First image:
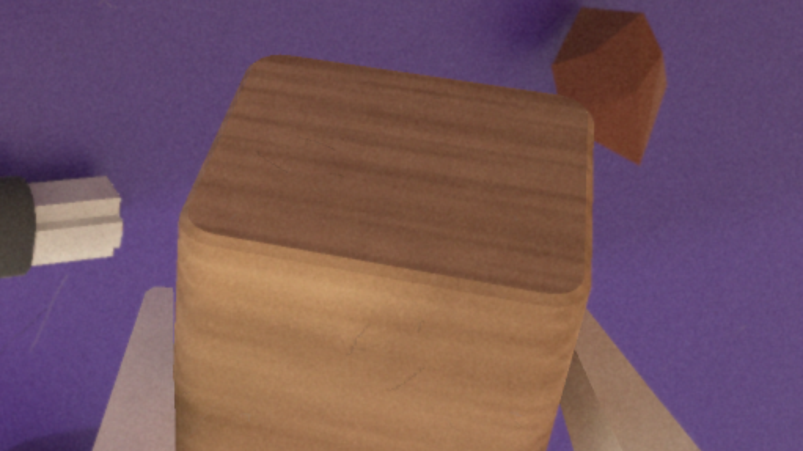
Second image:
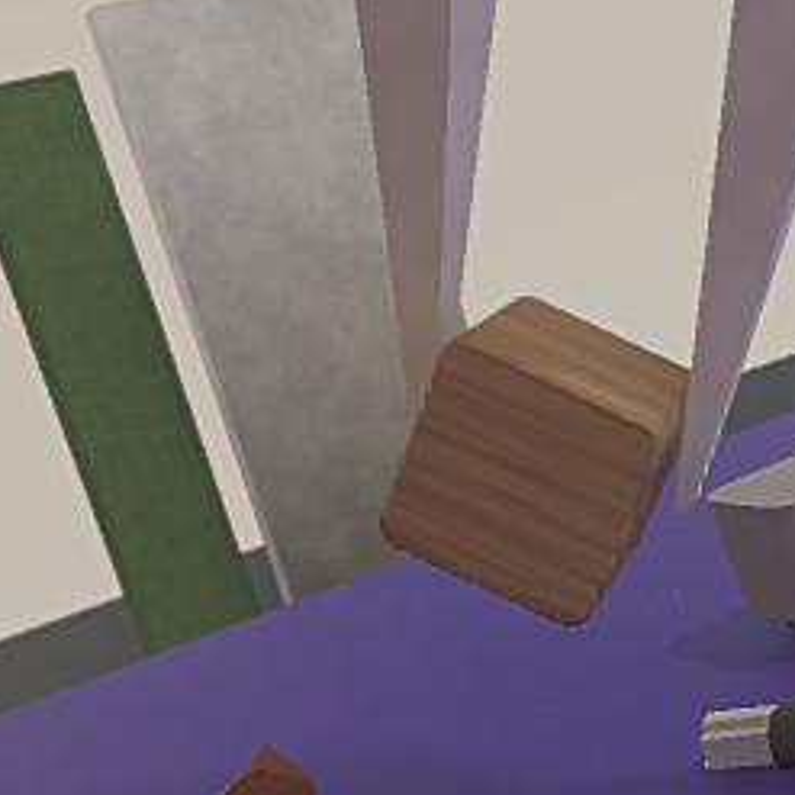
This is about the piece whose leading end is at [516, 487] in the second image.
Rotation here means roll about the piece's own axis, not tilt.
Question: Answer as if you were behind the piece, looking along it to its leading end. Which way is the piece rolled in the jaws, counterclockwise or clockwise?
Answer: counterclockwise
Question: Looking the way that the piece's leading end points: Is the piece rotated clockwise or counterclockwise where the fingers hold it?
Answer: counterclockwise
